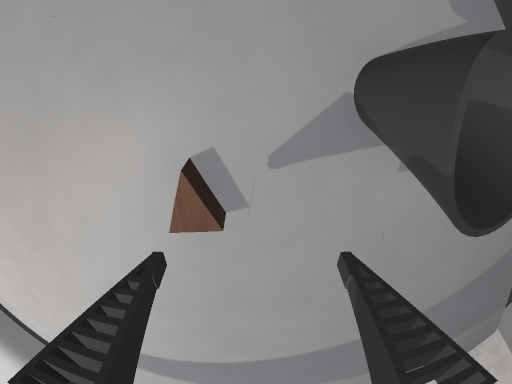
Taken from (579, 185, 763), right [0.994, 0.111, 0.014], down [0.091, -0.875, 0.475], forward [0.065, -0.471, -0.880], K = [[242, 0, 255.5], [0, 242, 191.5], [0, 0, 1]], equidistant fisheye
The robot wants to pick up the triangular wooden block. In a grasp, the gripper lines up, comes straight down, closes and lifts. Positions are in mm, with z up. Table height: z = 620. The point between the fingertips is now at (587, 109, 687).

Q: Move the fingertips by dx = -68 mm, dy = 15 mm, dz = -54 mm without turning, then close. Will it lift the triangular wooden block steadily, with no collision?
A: No

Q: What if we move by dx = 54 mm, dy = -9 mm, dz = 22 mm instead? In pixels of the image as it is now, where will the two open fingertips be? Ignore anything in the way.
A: (283, 321) and (433, 297)

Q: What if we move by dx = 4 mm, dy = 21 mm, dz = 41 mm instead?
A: (133, 305) and (404, 298)

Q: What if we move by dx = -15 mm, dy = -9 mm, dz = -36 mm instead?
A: (160, 224) and (292, 225)
